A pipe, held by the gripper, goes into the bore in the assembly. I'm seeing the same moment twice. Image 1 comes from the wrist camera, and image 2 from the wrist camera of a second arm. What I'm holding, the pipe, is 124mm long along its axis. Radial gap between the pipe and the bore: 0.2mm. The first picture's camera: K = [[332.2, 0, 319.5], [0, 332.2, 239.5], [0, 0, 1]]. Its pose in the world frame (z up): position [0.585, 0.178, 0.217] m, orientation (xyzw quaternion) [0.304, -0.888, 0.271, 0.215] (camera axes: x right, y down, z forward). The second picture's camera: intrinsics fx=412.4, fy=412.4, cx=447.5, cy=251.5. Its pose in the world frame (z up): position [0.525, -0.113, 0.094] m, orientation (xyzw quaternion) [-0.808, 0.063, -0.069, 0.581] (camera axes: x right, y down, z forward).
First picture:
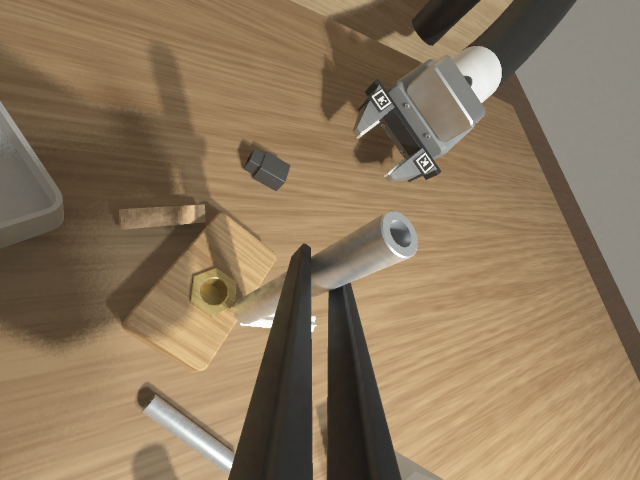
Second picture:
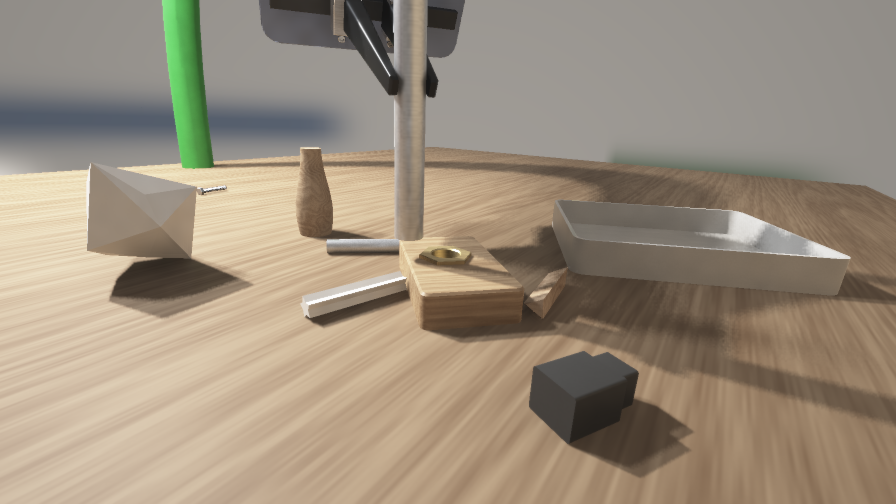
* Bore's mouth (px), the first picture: (214,291)
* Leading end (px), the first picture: (246,310)
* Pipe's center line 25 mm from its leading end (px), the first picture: (264,301)
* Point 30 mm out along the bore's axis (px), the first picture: (232,277)
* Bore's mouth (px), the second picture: (445,252)
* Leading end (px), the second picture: (409,236)
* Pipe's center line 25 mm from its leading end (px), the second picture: (409,191)
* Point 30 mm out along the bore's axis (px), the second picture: (447,200)
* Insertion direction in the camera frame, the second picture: [-0.04, 0.95, 0.31]
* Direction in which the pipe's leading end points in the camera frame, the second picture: [-0.04, 0.95, 0.32]
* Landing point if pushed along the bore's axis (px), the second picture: (408,253)
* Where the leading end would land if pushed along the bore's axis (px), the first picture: (240,313)
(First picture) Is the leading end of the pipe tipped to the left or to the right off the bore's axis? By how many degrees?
0°
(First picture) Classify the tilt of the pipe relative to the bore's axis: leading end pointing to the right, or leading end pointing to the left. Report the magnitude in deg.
0°
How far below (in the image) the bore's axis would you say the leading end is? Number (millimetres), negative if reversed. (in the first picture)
11.4
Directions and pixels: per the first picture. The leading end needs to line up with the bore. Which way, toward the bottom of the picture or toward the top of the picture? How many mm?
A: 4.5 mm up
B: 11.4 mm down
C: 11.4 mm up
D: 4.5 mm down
C
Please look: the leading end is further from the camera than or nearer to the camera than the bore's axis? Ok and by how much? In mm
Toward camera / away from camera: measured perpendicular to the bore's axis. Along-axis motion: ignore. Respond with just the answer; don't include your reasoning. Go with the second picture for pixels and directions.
1.9 mm nearer
